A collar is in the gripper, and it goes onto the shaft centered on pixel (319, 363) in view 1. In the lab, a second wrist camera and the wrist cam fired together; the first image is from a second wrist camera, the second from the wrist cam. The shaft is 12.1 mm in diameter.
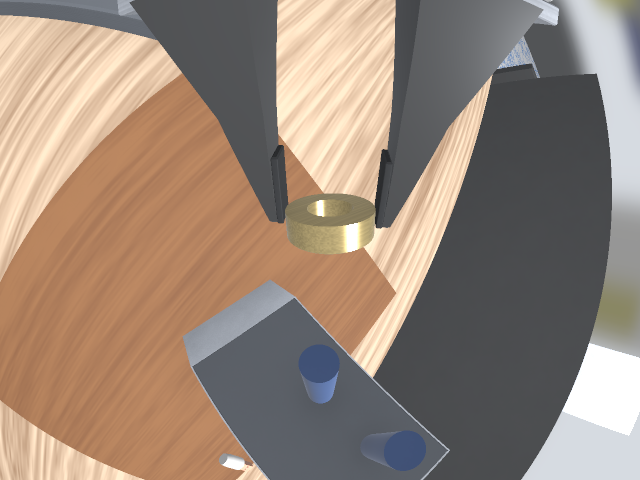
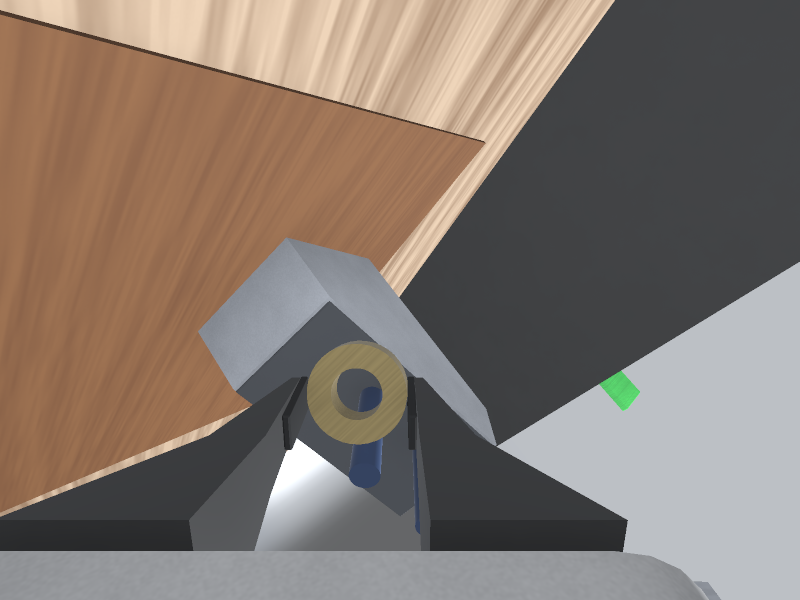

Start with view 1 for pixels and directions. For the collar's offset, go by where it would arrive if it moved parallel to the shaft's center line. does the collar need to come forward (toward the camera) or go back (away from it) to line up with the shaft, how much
forward, 44.3 mm

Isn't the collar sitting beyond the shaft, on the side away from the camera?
Yes

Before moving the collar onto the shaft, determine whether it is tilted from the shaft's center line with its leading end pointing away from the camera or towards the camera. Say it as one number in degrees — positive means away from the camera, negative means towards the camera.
-21

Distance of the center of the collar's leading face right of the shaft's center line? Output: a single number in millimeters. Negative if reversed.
3.1

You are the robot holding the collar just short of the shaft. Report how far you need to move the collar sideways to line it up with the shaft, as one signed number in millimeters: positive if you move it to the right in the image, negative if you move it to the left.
-3.1 mm

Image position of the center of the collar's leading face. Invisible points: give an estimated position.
[330, 232]

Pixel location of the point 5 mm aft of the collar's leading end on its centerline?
[330, 219]

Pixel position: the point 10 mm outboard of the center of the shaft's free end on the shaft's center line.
[318, 353]

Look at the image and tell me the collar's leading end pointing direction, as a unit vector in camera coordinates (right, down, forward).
[0.04, 0.88, 0.47]

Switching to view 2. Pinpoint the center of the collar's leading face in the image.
[360, 387]

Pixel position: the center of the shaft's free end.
[364, 475]

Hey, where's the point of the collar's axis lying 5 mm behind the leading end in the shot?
[358, 391]

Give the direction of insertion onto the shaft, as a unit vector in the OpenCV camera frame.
[0.00, -0.38, 0.93]

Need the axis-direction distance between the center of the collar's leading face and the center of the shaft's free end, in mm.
7.9 mm

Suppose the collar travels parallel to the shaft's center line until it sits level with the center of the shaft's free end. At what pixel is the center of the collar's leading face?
[362, 374]

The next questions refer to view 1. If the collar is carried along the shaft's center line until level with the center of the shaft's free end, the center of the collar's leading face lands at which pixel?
[330, 246]

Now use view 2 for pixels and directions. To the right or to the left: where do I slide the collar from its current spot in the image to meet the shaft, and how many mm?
To the right, 4.8 mm

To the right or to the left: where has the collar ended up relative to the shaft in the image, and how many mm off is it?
To the left, 4.8 mm

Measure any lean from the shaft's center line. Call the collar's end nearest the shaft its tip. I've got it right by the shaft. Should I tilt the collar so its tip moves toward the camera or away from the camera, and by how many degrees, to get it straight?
Tip toward the camera, 21°

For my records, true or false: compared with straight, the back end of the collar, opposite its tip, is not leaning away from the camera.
True

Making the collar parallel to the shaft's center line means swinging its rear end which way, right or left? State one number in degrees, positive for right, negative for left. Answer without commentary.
6

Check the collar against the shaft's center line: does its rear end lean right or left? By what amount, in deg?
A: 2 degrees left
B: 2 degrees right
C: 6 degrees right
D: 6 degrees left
D
